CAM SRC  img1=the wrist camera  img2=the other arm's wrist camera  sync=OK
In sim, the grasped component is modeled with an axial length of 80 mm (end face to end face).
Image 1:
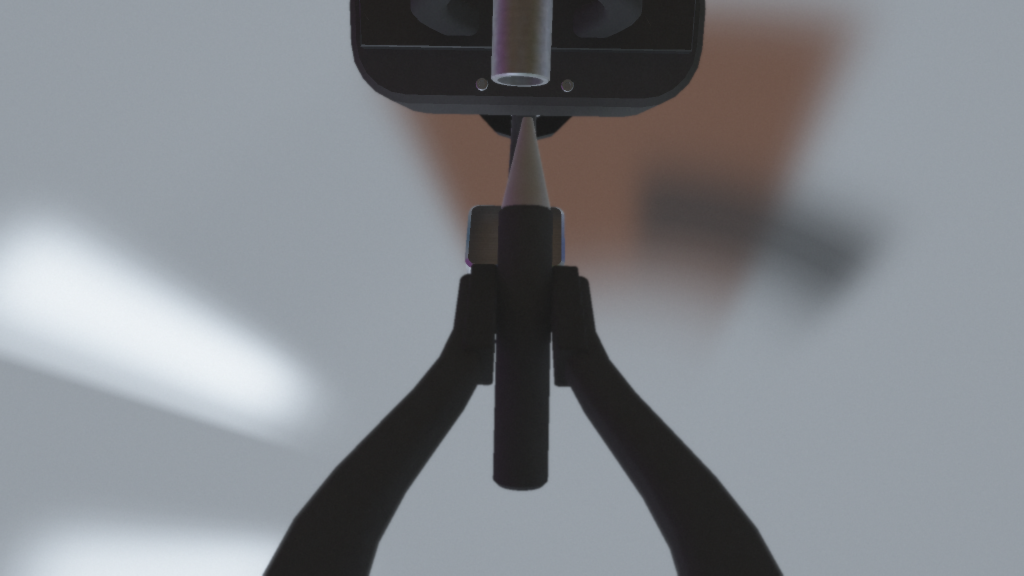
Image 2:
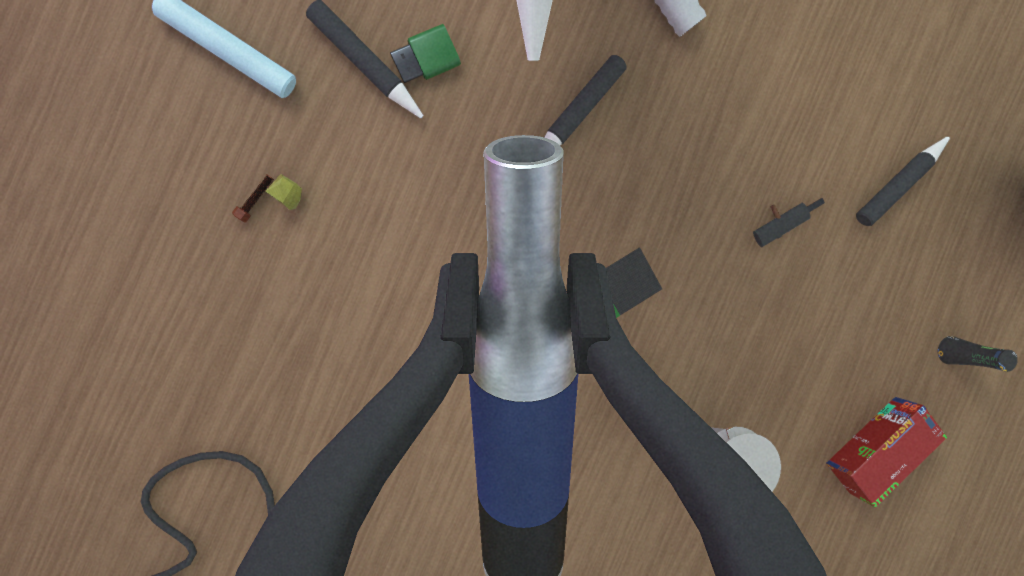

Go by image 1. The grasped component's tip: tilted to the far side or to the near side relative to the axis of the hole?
far side
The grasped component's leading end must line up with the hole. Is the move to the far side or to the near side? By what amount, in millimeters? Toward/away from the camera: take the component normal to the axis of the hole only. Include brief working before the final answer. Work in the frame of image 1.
Image 1: tip at (527, 118), hole at (520, 80)
Image 2: tip at (533, 60), hole at (523, 149)
Let g be the gap along the axis, d the offset away from image 1's camera, and s the offset to the right in image 1
s ≈ 2.0 mm
In image 1 it looks 7.8 mm out along the axis: 0.98 g + 0.19 d = 7.8
In image 2 it looks 16.8 mm out along the axis: 0.92 g - 0.39 d = 16.8
Solving: g = 11.2 mm, d = -16.7 mm
So: far side, 16.7 mm
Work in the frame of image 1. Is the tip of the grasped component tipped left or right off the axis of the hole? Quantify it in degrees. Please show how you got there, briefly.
Tip at (527, 118)
50 mm back along its center line: (523, 343)
If it were straight, that would be at (520, 337)
The difference has a component of 2.7 px right
At about 4.41 px/mm, that's 2.7 / 4.41 = 0.6 mm
Its rear end leans asin(0.6 / 50) = 1° that way, so its tip points left
So: left, 1°
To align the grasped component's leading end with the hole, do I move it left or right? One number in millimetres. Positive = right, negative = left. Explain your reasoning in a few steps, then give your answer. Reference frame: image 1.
Tip at (527, 118), hole at (520, 80)
Gap along the axis ≈ 11.2 mm
Pushed straight in, it lands at (529, 65)
Its miss has a component of 8.6 px right
Scale that way ≈ 4.28 px/mm
Offset = 8.6 / 4.28 = 2.0 mm
So: -2.0
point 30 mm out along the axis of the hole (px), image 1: (516, 203)
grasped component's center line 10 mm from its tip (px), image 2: (534, 2)
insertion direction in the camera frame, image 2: [0.01, 0.81, 0.59]
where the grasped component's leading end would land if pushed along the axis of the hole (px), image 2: (532, 116)
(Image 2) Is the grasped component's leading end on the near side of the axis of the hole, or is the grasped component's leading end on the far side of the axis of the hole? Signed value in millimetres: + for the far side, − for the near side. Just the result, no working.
16.7
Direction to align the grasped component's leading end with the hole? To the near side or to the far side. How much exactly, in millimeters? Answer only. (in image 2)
near side, 16.7 mm
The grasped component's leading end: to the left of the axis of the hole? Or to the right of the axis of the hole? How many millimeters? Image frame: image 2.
right, 1.7 mm
